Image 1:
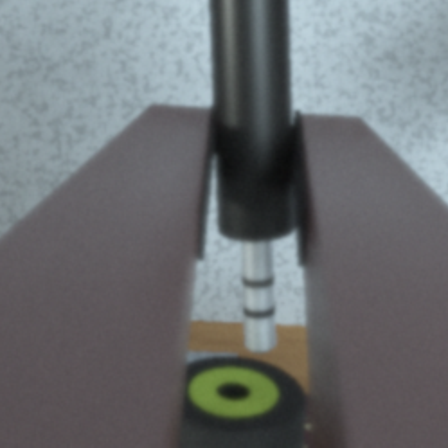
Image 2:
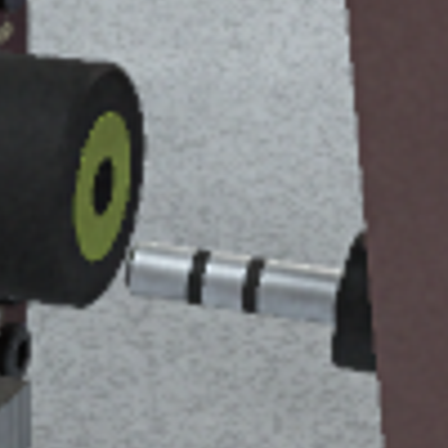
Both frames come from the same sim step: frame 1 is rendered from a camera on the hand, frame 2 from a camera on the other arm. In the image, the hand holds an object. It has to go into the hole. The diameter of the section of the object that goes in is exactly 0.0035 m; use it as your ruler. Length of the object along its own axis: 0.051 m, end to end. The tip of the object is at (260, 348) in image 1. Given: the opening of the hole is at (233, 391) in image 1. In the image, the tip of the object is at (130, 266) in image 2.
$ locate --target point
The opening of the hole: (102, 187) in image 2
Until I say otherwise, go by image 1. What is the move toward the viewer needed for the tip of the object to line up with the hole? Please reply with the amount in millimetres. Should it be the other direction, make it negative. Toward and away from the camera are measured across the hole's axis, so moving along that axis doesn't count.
4.2
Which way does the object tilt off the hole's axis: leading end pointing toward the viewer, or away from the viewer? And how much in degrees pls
toward, 3 degrees
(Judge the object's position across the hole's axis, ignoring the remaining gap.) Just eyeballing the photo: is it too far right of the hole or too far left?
It's too far right.
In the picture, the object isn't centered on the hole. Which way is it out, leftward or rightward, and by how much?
Rightward, 2.6 mm
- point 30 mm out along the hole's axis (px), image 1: (249, 129)
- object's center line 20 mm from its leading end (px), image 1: (254, 175)
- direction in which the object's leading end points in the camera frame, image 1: [0.03, 0.99, 0.15]
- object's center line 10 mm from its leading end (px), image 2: (284, 290)
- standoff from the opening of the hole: 3.1 mm
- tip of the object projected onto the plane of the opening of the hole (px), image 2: (85, 261)
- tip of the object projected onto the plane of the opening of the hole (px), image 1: (258, 373)
